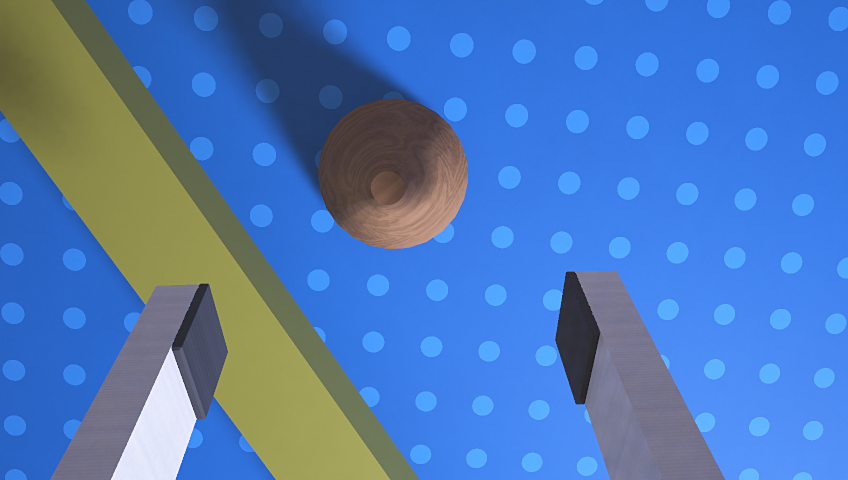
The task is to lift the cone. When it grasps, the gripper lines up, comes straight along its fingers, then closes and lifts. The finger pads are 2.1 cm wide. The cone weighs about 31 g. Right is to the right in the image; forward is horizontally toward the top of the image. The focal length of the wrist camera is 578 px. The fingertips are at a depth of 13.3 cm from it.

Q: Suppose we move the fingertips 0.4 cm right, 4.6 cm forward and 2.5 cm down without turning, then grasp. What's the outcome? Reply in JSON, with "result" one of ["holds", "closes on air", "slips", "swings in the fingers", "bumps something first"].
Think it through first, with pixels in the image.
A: Open fingertips: (257, 118) and (558, 110)
Their height above the table: 4.9 cm
Way in: clear.
The fingers overlap it by 2.0 cm from their tips.
They meet a corner or a slope.
That's too steep for friction to hold.
Answer: {"result": "slips"}

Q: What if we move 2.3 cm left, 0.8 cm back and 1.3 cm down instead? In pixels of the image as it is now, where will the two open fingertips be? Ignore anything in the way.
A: (145, 334) and (455, 323)

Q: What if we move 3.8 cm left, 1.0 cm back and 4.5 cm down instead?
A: (144, 308) and (398, 300)

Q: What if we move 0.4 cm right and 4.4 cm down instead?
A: (279, 275) and (535, 267)

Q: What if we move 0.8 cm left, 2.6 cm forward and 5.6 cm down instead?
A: (244, 185) and (490, 178)

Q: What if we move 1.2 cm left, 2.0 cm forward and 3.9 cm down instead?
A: (216, 212) and (487, 204)

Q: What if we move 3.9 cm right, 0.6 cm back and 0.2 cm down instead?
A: (393, 340) and (722, 328)
